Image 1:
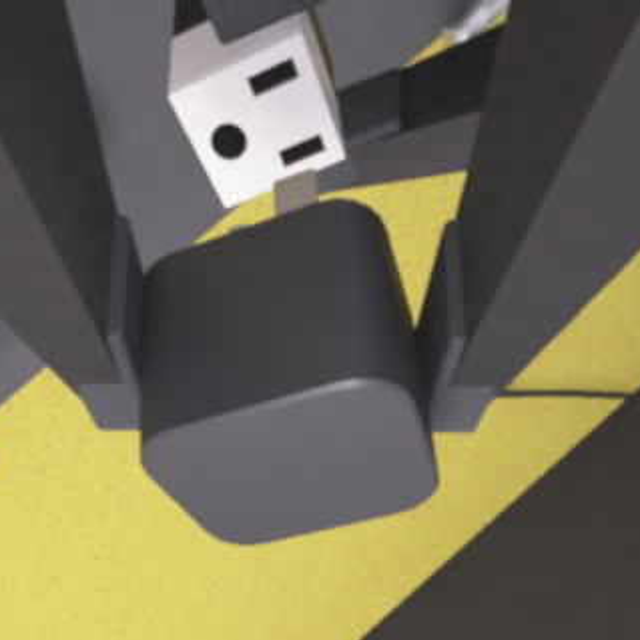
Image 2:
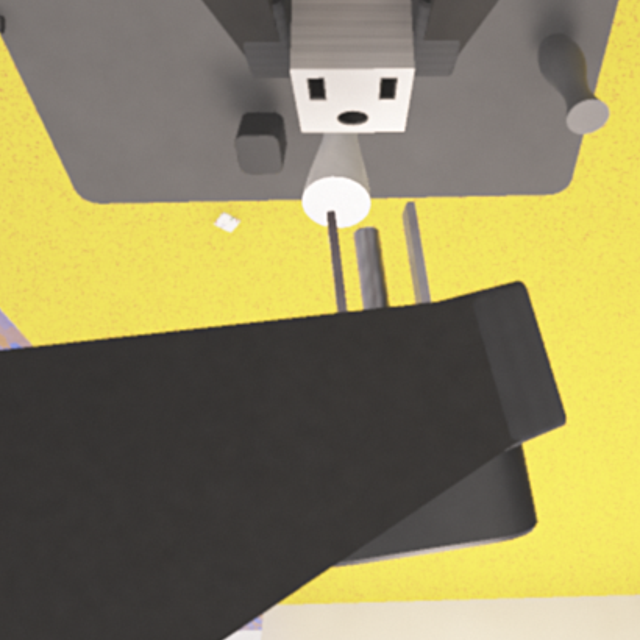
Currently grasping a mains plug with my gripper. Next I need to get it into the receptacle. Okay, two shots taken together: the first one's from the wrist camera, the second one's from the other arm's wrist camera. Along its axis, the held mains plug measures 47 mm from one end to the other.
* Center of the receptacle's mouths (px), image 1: (260, 128)
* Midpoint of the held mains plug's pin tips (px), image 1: (276, 222)
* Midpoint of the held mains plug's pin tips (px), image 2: (367, 219)
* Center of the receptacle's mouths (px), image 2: (352, 103)
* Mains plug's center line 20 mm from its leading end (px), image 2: (383, 338)
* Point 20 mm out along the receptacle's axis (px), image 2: (353, 204)
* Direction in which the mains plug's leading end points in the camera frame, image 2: [-0.13, -0.94, 0.31]
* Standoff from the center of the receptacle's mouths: 23.3 mm
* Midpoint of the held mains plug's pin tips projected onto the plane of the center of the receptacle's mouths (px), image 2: (365, 100)
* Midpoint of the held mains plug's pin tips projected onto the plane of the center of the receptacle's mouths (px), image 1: (272, 138)
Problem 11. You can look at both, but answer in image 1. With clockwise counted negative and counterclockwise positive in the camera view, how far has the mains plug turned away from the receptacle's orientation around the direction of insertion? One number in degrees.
-2.1°
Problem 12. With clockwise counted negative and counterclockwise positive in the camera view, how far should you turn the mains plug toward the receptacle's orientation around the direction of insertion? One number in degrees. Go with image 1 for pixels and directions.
+2.1°
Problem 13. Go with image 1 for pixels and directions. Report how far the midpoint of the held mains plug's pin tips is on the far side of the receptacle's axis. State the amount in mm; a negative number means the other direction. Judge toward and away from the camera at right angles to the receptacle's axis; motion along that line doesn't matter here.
+1.8
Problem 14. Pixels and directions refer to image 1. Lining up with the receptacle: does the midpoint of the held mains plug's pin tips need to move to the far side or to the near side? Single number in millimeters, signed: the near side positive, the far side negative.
+1.8
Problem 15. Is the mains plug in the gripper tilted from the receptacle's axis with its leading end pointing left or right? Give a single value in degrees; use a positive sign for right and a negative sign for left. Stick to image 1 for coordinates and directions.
-1.2
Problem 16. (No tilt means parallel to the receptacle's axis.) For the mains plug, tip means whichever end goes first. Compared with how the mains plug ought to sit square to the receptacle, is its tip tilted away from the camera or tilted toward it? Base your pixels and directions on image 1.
Toward it
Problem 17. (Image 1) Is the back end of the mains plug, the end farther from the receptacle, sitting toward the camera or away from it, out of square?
Away from it
